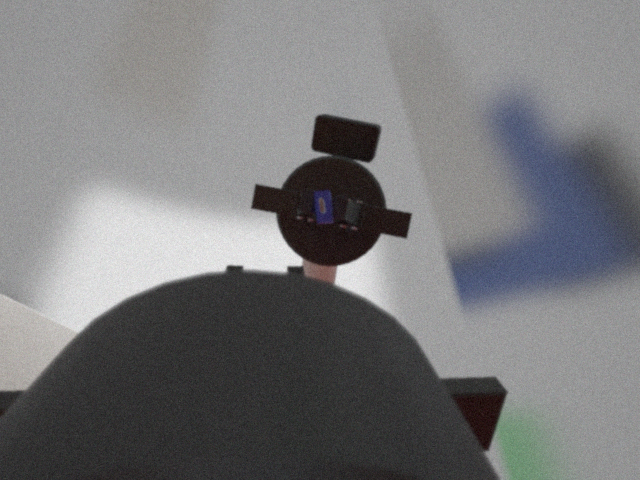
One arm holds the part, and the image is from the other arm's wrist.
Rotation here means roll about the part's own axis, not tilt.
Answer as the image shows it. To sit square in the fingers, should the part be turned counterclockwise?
No
